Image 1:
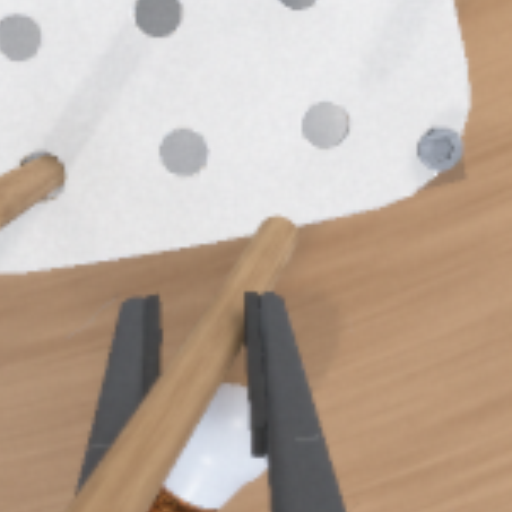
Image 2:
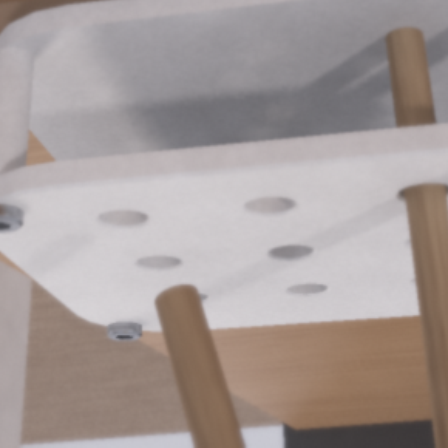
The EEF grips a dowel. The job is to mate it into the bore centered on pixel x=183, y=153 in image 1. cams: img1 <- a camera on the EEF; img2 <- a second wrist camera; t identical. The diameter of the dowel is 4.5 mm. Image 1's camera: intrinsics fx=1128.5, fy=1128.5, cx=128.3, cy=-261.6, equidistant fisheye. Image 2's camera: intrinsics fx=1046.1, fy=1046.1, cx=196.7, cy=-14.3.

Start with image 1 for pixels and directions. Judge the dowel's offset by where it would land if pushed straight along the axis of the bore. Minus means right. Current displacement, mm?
-10.2 mm
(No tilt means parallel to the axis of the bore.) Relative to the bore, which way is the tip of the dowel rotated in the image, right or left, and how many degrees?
Right, 15.3 degrees
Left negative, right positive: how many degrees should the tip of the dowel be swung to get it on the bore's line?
-15.3°
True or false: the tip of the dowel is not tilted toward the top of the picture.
False
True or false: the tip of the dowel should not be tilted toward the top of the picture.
True
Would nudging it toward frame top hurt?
No
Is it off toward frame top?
No
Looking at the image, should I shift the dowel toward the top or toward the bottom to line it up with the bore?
Shift it toward the top of the image.
